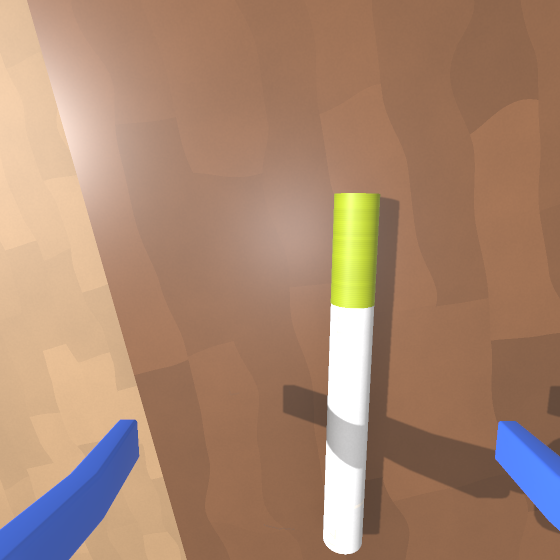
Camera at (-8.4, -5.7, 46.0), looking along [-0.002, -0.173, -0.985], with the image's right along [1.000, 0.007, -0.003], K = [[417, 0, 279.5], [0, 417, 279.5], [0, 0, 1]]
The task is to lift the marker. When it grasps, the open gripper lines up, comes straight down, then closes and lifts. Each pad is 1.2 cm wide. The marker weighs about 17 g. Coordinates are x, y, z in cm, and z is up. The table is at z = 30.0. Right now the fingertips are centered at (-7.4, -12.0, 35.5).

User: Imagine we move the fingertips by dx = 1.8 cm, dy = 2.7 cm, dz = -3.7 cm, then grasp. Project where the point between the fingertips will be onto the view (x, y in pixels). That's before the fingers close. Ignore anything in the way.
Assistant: (360, 311)

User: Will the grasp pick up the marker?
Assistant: No

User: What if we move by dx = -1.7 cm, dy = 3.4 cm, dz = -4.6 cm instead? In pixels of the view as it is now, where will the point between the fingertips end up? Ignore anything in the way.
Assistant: (263, 286)

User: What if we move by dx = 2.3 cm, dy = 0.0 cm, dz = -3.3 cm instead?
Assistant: (373, 388)

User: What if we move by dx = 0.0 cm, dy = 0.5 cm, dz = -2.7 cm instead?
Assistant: (310, 383)

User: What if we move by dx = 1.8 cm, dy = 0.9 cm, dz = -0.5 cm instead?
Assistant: (381, 402)

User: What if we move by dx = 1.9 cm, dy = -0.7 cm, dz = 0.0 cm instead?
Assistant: (387, 462)

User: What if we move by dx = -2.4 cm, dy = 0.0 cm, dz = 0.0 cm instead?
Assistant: (229, 439)
